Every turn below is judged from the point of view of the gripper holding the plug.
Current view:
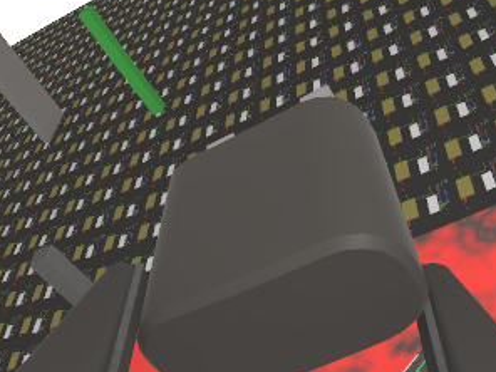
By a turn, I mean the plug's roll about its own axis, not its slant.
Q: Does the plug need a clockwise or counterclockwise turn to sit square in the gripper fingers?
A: Clockwise
